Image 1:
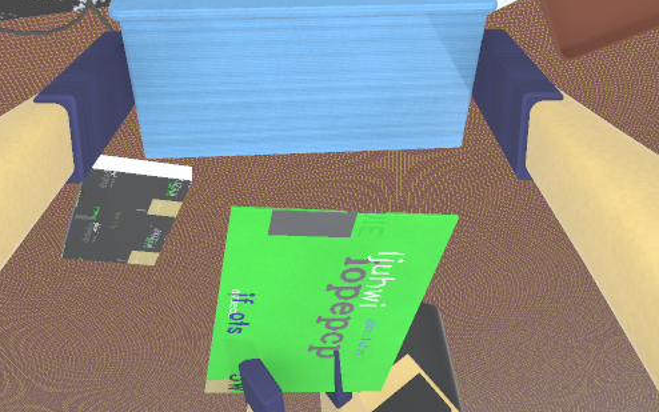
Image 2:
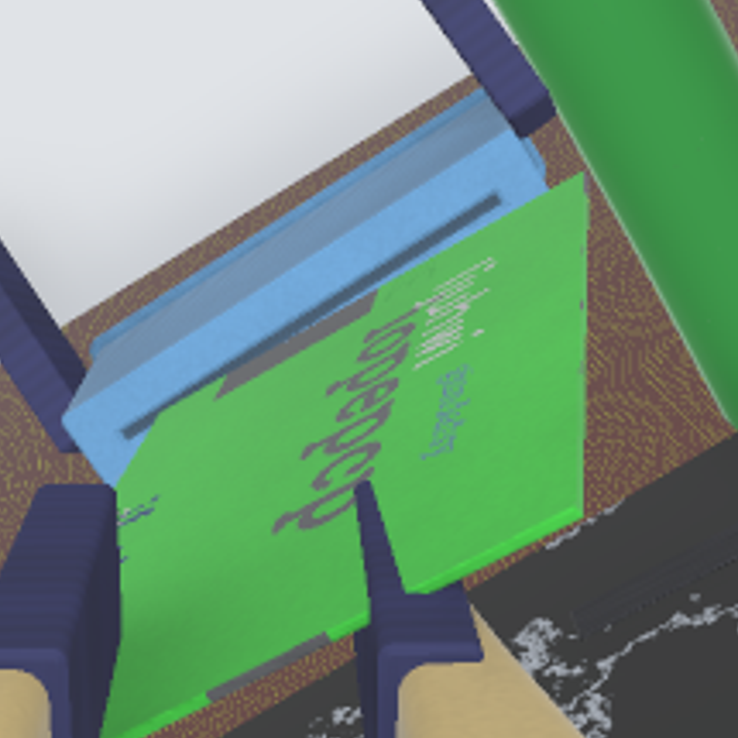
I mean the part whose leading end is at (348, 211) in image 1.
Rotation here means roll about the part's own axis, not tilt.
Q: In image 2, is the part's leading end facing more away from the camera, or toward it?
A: away

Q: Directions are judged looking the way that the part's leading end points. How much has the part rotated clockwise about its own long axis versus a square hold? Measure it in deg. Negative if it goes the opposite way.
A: -32.3

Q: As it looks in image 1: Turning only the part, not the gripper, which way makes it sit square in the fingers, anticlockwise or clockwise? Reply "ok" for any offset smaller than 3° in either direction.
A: anticlockwise
